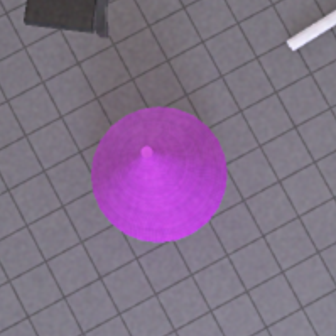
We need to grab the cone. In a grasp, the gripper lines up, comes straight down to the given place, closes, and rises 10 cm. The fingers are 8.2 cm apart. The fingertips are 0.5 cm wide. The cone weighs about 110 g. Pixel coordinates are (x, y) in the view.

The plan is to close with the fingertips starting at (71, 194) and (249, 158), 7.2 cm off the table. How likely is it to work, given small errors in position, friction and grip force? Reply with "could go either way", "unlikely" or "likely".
unlikely
